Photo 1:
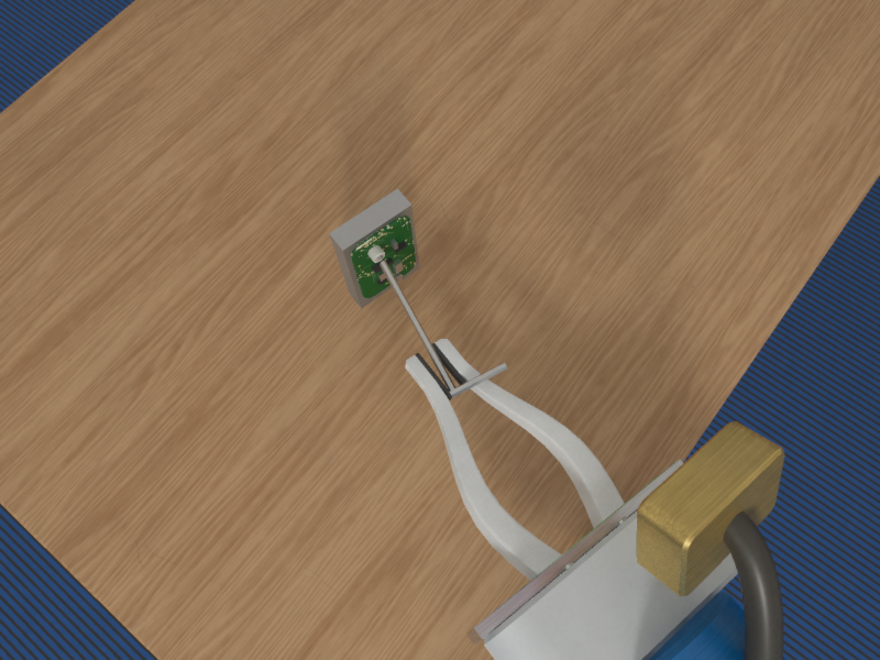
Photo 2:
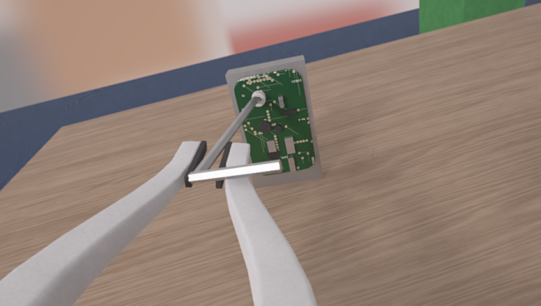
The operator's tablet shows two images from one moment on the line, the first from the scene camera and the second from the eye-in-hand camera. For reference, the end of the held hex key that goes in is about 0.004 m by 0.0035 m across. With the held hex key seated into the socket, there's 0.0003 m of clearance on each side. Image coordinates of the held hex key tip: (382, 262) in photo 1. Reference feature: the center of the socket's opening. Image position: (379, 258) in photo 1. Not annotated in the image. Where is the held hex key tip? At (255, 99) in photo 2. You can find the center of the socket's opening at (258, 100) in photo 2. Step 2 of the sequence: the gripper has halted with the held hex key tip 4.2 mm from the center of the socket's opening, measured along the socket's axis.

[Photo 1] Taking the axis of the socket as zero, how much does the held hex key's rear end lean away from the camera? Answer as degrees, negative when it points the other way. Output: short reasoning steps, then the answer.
If it were straight, the held hex key would be seen about 65° from end-on
It's seen about 62° from end-on
Its rear end leans 65 - 62 = 3° toward the camera, so its tip points away from the camera
Final answer: -3
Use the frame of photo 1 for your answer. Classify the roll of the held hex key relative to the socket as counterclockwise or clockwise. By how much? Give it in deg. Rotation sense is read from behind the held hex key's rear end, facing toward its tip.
Hard to tell from this view: probably between 17° clockwise and 17° counterclockwise. I'd look again from closer, or from another side.
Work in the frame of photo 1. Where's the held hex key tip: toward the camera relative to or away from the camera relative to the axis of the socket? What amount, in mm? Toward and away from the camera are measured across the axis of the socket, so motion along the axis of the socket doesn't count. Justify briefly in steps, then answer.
Photo 1: tip at (382, 262), socket at (379, 258)
Photo 2: tip at (255, 99), socket at (258, 100)
Let g be the gap along the axis, d the offset away from photo 1's camera, and s the offset to the right in photo 1
s ≈ -0.5 mm
In photo 1 it looks 2.9 mm out along the axis: 0.9 g + 0.43 d = 2.9
In photo 2 it looks -0.2 mm out along the axis: 0.31 g + 0.79 d - 0.53 s = -0.2
Solving: g = 4.3 mm, d = -2.3 mm
Final answer: toward, 2.3 mm
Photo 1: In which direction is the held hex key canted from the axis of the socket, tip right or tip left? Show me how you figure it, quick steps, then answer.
Tip at (382, 262)
50 mm back along its center line: (423, 337)
If it were straight, that would be at (437, 329)
The difference has a component of 15.6 px left
At about 1.92 px/mm, that's 15.6 / 1.92 = 8.1 mm
Its rear end leans asin(8.1 / 50) = 9° that way, so its tip points right
Final answer: right
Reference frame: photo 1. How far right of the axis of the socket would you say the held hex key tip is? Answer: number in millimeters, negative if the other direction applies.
-0.5
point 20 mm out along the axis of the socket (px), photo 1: (401, 283)
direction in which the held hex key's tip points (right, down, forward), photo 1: [-0.46, -0.81, 0.37]
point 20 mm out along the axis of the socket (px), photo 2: (256, 112)
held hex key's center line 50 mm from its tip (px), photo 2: (227, 136)
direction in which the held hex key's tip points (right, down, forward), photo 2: [0.21, -0.44, 0.87]
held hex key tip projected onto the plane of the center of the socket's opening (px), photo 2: (255, 97)
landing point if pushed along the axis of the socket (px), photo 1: (378, 257)
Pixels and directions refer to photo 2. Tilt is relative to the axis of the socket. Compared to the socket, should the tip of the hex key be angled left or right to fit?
Left.
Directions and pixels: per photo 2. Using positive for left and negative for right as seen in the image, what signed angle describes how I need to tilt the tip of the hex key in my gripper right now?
10°
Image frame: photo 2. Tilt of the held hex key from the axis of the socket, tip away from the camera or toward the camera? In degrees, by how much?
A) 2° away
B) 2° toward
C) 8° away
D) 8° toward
B
